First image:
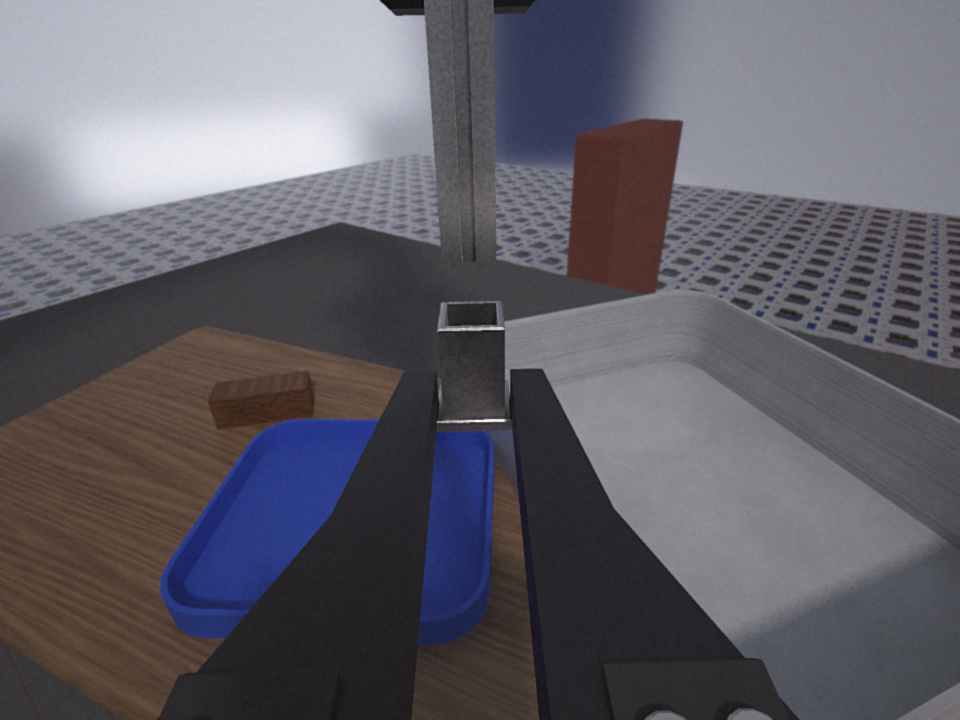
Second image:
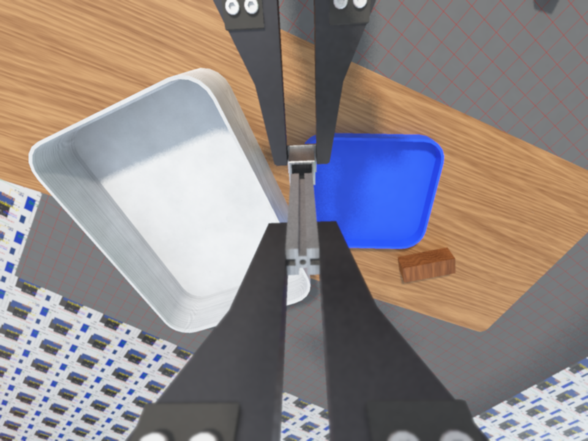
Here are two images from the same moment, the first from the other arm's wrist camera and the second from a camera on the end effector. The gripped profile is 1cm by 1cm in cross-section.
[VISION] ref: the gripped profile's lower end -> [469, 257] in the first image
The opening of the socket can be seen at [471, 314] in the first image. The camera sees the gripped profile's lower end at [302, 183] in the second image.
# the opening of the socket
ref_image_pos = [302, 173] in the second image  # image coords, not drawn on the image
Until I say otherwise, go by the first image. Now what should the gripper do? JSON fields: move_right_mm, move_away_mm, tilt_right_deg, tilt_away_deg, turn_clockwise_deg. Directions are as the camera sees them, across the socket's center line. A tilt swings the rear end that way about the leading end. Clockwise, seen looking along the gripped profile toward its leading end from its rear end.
{"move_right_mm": 0.0, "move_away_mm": 0.0, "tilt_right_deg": 0, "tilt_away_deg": 0, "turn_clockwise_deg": 0}
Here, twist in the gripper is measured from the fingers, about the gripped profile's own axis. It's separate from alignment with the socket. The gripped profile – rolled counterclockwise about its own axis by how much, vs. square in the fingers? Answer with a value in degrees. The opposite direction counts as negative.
0
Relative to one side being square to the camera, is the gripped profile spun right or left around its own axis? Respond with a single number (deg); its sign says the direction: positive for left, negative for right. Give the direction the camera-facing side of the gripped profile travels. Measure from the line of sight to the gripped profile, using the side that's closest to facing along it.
1
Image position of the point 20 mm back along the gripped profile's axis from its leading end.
[465, 146]
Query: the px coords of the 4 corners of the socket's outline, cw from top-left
[447, 304], [495, 302], [497, 324], [444, 326]
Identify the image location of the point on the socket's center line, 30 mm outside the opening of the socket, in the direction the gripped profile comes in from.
[466, 157]
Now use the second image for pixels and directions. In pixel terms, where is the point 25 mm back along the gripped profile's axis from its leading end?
[302, 208]
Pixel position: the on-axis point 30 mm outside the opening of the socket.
[302, 201]
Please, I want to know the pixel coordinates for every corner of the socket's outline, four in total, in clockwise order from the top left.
[291, 164], [312, 163], [312, 182], [292, 183]
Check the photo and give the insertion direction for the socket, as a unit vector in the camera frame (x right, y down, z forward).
[0.01, -0.50, 0.86]
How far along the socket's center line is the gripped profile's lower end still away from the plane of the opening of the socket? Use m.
0.012 m
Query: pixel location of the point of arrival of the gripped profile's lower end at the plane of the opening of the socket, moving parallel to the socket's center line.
[302, 173]
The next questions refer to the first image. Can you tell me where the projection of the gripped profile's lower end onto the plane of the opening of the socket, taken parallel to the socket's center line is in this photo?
[471, 314]
